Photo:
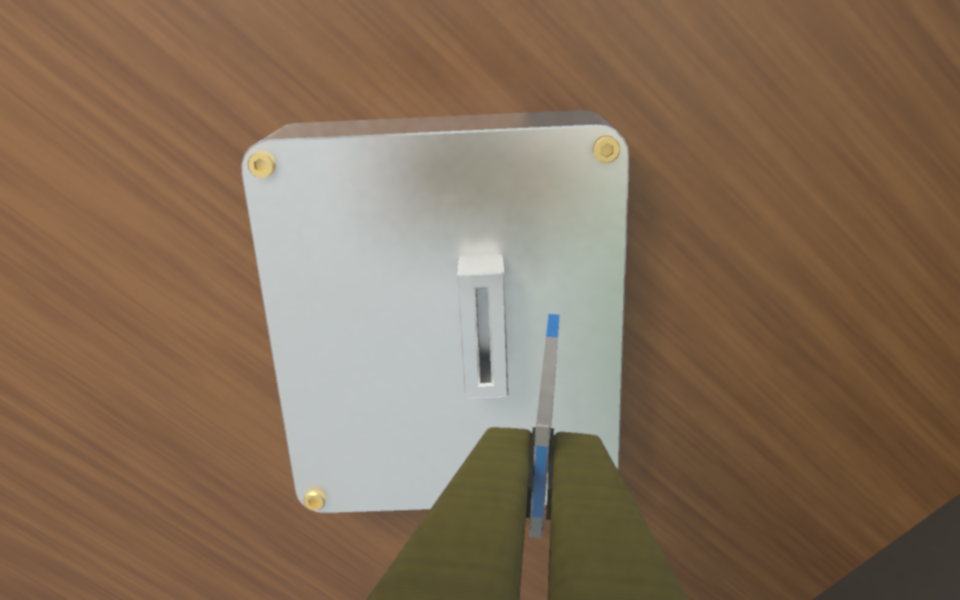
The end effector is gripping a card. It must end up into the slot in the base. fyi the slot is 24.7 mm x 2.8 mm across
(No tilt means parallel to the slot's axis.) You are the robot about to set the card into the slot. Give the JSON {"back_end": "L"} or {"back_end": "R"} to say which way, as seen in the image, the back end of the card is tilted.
{"back_end": "L"}
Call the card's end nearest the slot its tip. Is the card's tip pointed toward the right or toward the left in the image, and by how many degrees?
Toward the right, 8.8°
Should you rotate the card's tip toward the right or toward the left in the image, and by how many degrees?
Toward the left, 8.8°
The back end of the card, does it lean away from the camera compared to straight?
Yes
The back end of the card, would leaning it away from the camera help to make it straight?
No
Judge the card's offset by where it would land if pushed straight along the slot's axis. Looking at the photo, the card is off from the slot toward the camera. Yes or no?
Yes
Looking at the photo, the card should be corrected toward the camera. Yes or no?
No
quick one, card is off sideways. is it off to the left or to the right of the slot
to the right
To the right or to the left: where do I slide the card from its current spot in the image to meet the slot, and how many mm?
To the left, 14 mm
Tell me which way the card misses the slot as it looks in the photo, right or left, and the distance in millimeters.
Right, 14 millimeters
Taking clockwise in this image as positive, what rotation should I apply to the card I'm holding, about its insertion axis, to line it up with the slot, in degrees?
-3.5°
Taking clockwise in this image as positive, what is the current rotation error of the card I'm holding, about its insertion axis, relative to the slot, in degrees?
+3.5°
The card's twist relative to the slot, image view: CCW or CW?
CW
